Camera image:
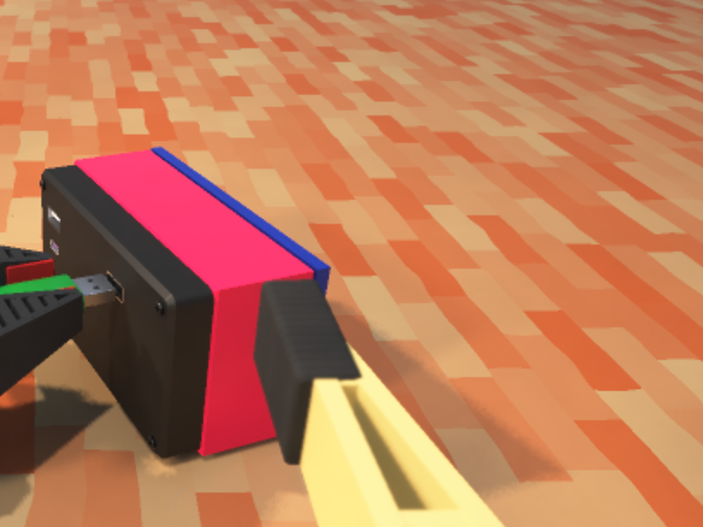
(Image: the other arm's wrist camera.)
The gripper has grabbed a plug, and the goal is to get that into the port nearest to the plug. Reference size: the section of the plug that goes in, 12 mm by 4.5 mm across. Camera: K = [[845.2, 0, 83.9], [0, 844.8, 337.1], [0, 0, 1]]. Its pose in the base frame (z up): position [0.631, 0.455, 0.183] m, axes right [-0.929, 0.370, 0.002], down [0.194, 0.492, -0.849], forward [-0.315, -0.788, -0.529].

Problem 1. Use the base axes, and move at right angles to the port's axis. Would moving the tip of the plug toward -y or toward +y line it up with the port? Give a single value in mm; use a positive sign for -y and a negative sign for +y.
0.0
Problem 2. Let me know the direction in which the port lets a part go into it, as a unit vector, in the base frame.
[-1.00, 0.00, 0.00]
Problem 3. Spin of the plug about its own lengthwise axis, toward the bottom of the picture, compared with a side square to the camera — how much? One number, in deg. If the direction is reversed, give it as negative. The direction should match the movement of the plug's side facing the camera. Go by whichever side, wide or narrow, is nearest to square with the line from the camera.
+31
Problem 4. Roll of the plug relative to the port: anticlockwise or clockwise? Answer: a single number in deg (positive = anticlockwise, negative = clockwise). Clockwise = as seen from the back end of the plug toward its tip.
0
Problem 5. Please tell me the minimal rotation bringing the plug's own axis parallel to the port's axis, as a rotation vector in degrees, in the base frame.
[0, 0, 0]
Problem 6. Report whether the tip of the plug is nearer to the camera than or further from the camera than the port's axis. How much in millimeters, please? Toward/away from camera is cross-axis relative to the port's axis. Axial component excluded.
nearer, 0.1 mm
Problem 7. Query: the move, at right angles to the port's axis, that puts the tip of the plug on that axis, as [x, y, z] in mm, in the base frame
[0.0, 0.0, -0.3]
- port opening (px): (114, 286)
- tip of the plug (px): (109, 287)
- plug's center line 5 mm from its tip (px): (95, 289)
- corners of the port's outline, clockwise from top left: (107, 271), (122, 288), (122, 302), (107, 285)
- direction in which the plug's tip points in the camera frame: [0.93, -0.19, 0.31]
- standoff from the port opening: 2.0 mm
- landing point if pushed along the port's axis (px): (114, 286)
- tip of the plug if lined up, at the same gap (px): (109, 287)
